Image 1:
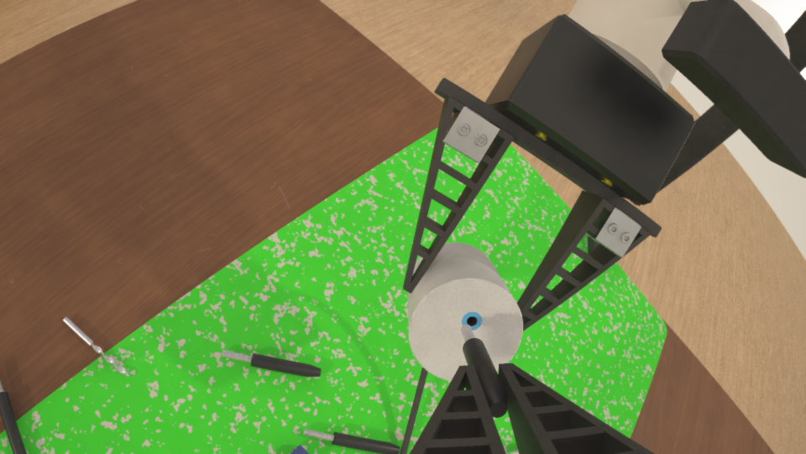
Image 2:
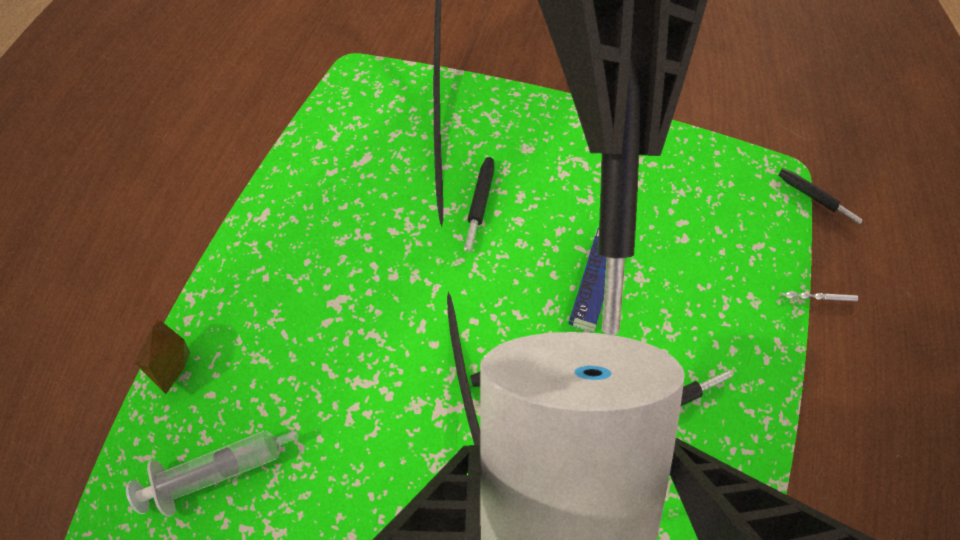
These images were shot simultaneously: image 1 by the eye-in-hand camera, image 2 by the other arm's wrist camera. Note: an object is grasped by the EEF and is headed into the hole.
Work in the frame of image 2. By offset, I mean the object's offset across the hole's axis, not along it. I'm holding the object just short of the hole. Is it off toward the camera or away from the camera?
It's off away from the camera.
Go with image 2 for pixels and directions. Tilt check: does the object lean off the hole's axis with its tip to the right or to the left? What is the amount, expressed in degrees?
1° left
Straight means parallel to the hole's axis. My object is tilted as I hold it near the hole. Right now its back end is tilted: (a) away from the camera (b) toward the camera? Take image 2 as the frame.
b
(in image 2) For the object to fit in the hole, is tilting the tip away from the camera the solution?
No
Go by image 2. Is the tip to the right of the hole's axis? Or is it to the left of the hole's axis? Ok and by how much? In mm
3.3 mm right
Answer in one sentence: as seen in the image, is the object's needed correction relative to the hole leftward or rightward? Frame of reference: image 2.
Its needed correction is leftward.
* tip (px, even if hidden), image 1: (465, 328)
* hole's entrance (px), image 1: (471, 321)
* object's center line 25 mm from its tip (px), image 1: (477, 356)
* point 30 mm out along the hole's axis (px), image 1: (483, 356)
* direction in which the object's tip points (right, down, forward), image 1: [-0.02, -0.17, 0.98]
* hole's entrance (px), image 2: (592, 372)
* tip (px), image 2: (610, 333)
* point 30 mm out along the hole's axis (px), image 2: (600, 239)
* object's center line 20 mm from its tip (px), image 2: (616, 244)
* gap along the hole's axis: 8.9 mm
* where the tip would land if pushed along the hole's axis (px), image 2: (607, 370)
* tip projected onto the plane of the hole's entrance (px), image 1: (463, 319)
